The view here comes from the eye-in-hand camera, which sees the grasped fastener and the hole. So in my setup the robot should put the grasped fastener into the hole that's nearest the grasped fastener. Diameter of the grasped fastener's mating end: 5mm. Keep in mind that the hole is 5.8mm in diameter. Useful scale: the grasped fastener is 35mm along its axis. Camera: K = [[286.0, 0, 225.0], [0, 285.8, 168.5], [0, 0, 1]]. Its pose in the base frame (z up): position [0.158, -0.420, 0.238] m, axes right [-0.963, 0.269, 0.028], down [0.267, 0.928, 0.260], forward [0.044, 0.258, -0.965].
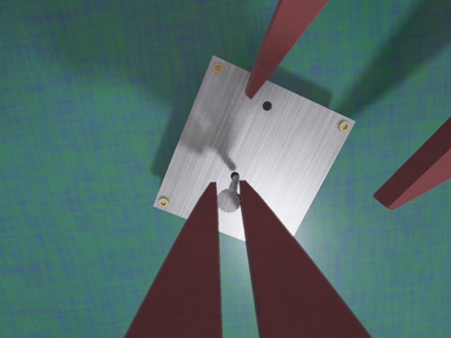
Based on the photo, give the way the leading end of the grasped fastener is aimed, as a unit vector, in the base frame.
[-0.18, 0.01, -0.98]
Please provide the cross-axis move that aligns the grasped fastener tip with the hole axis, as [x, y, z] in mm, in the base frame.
[0.6, 0.7, 0.0]
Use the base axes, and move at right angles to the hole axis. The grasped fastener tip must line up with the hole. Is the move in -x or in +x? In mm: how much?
0.6 mm +x
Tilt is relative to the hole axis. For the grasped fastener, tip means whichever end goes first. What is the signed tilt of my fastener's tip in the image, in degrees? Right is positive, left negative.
10°
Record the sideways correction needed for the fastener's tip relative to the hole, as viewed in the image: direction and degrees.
Left, 10°
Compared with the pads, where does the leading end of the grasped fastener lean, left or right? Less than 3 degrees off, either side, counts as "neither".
right
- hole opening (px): (234, 176)
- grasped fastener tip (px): (236, 178)
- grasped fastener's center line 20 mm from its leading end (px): (232, 190)
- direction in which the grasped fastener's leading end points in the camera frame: [0.15, -0.29, 0.94]
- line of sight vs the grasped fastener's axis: 20 degrees
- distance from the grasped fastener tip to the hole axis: 0.9 mm
